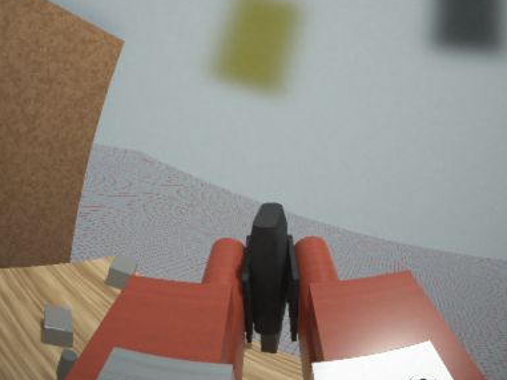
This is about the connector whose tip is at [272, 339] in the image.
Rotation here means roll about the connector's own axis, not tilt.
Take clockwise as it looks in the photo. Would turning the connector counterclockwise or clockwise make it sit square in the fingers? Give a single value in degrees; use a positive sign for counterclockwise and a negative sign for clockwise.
11
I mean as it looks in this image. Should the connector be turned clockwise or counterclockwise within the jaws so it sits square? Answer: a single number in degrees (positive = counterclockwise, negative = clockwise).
11
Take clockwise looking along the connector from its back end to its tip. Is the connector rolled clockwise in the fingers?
Yes
